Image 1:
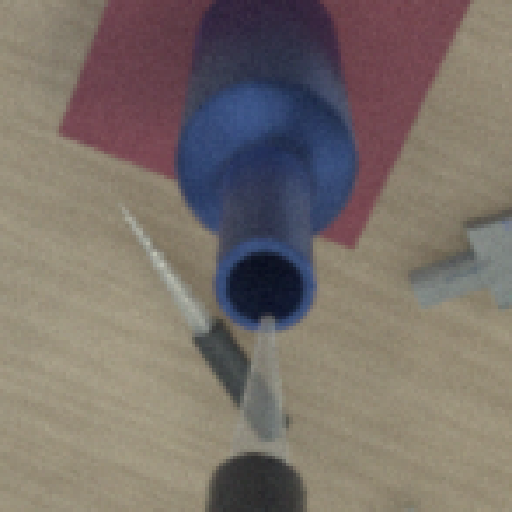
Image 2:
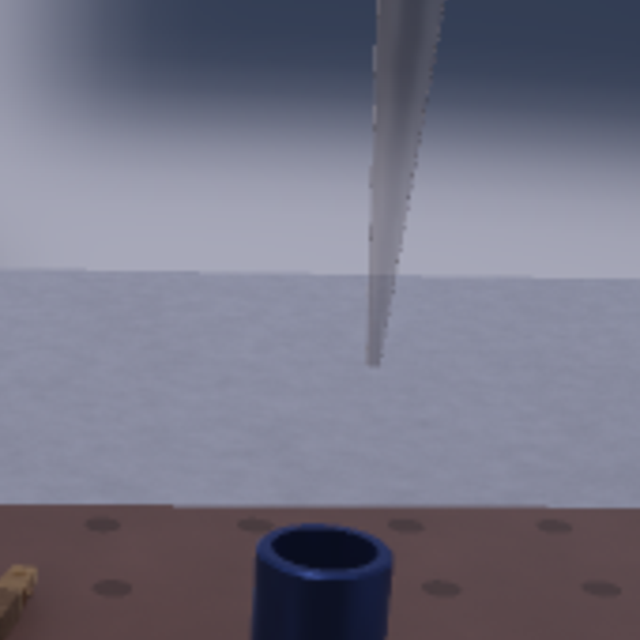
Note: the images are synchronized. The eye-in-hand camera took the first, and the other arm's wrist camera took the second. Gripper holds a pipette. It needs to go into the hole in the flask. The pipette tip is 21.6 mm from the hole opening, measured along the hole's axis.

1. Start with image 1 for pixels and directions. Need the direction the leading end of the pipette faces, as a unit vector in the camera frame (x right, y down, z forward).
[0.17, -0.31, 0.93]

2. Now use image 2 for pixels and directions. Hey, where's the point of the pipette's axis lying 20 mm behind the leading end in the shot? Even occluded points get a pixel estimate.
(393, 164)

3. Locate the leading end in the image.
(372, 365)

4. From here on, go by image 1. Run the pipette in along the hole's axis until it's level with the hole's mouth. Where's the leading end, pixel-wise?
(267, 256)

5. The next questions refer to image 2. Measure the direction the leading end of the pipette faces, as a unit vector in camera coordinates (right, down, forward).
[-0.06, 0.94, 0.34]

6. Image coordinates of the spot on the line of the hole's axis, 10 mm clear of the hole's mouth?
(332, 459)

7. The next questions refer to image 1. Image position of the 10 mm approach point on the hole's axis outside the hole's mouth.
(265, 317)

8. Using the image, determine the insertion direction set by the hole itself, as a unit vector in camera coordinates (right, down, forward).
[0.15, -0.31, 0.94]

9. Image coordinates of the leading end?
(267, 321)

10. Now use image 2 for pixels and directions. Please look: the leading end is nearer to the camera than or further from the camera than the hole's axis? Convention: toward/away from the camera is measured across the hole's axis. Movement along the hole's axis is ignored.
Nearer

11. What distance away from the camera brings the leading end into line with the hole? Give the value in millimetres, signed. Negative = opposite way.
3.6

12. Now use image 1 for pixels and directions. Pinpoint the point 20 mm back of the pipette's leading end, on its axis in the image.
(263, 394)

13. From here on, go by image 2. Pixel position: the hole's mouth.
(325, 548)

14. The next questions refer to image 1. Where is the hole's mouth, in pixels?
(265, 287)

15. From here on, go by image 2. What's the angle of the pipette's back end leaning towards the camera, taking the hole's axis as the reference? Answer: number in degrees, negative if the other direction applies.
-1.1

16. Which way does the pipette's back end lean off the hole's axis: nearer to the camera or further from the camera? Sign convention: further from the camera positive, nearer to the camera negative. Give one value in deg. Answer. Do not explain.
1.1

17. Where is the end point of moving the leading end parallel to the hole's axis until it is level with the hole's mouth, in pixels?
(355, 564)

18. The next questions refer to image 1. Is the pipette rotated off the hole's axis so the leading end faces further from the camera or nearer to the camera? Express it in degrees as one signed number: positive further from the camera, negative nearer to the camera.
0.0

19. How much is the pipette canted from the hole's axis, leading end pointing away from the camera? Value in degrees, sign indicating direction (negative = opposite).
0.0
